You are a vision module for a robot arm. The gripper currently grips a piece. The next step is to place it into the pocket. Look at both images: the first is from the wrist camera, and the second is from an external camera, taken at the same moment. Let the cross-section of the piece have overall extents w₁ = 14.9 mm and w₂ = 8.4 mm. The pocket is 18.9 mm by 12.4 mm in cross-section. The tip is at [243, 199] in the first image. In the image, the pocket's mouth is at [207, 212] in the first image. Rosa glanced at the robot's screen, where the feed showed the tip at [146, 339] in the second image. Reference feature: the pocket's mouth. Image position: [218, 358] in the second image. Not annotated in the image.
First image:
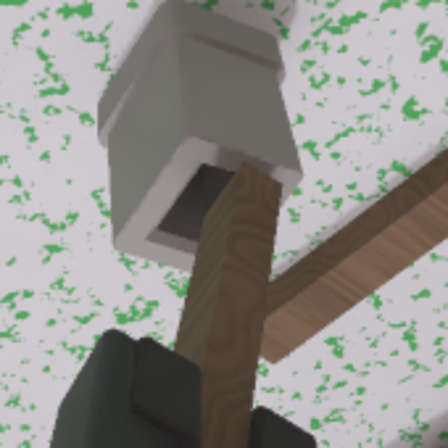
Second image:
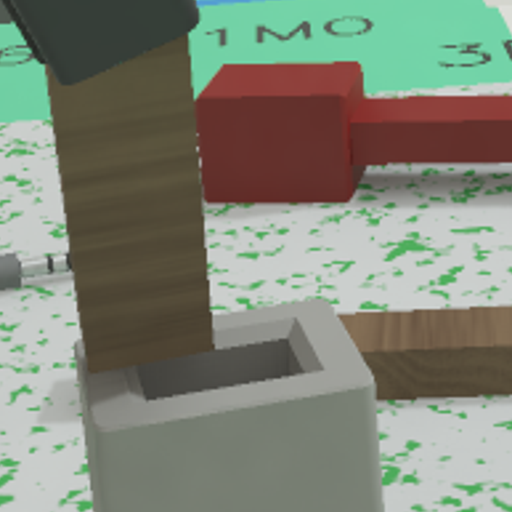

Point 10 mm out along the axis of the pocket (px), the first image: [214, 255]
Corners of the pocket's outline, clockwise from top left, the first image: [203, 169], [259, 188], [211, 253], [156, 236]
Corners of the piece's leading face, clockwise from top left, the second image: [79, 326], [201, 304], [214, 351], [89, 375]
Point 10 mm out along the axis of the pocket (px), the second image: [210, 279]
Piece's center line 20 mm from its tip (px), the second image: [132, 208]
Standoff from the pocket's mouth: 2.5 mm
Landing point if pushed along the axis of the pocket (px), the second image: [148, 358]
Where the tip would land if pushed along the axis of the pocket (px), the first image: [241, 189]

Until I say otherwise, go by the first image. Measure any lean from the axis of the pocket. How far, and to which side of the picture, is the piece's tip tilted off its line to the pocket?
14° to the right

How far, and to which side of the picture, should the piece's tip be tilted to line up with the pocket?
14° to the left

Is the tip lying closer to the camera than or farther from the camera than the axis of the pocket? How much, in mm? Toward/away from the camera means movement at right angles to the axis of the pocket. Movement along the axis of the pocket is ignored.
4.5 mm closer

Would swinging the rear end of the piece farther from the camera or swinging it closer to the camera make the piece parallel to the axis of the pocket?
Farther

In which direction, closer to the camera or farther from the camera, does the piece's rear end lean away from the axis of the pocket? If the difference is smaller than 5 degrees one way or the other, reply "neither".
Closer

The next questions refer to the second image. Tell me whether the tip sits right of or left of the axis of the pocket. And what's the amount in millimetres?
8.2 mm left

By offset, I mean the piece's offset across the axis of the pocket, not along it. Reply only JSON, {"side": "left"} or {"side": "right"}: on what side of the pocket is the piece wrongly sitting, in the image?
{"side": "left"}
